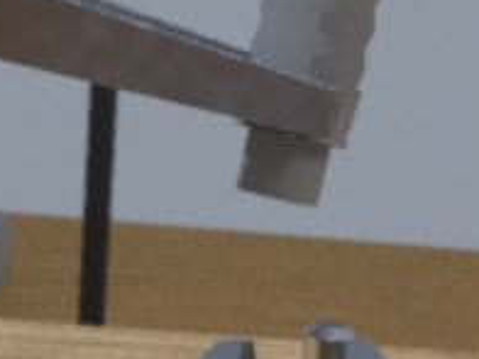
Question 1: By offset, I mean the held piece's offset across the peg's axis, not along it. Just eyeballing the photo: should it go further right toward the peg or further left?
It should go further right.
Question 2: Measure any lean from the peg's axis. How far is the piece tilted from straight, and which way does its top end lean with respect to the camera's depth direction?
5.3 degrees, top end away from the camera
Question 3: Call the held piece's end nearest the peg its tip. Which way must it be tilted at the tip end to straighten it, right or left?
right
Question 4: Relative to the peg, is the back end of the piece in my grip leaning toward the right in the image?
Yes
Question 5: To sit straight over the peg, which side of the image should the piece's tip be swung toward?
Right
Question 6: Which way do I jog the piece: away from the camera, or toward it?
toward
